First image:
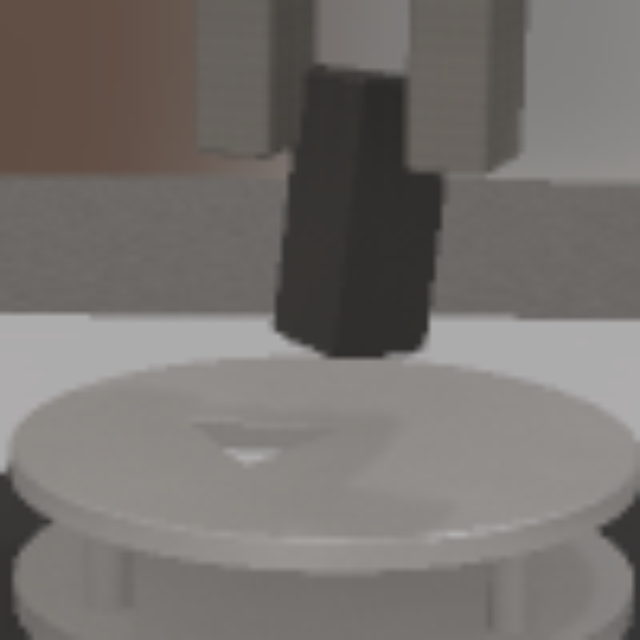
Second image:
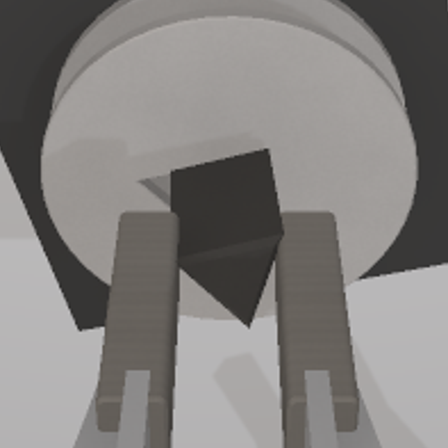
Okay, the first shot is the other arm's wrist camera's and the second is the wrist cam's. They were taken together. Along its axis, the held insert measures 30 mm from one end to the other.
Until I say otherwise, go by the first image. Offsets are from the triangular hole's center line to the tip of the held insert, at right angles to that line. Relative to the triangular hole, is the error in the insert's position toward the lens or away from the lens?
Away from the lens
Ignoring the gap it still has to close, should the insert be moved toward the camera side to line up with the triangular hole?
Yes
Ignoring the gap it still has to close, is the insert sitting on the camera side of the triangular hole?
No
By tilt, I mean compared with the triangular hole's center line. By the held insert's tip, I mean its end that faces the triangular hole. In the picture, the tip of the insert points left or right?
left
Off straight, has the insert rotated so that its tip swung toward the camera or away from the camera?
Toward the camera
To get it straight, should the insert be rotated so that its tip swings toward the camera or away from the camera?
Away from the camera
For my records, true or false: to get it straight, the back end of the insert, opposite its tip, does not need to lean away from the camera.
True
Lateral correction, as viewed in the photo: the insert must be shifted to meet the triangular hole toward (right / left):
Left
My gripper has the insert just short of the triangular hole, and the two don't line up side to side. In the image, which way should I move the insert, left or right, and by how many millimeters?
Left, 8.9 mm
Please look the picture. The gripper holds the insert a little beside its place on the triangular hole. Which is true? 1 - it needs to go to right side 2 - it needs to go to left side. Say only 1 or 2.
2
